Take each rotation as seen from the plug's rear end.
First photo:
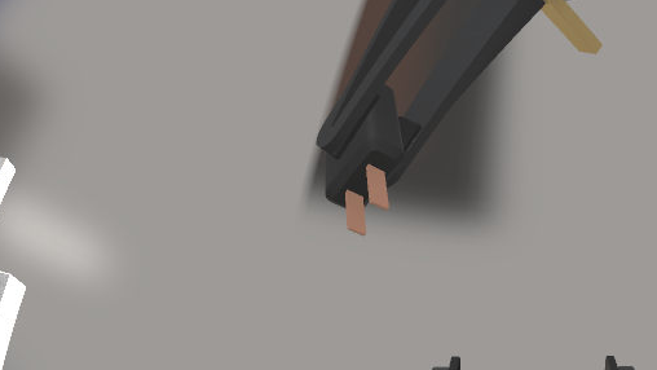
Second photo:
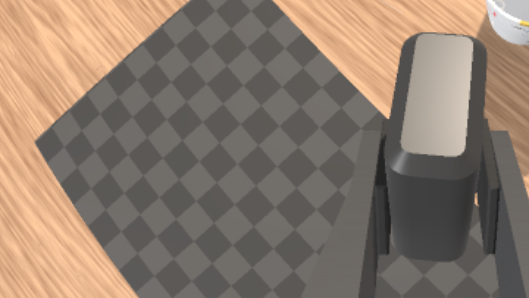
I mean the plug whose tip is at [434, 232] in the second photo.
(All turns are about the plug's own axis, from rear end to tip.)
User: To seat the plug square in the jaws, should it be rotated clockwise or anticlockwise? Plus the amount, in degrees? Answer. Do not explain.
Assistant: 6° anticlockwise
